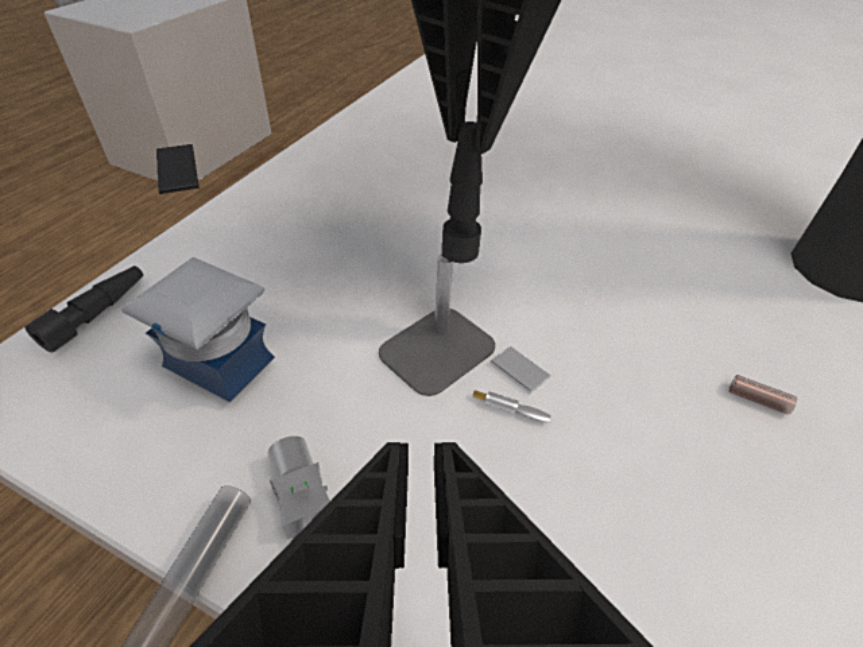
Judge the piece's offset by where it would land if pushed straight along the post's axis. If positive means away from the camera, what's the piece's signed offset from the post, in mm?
+3.0 mm

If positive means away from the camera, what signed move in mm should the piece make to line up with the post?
-3.0 mm

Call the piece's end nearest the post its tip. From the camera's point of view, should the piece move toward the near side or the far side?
Toward the near side.

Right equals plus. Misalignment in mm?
7.6 mm

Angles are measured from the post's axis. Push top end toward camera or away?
toward

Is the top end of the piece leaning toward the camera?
No
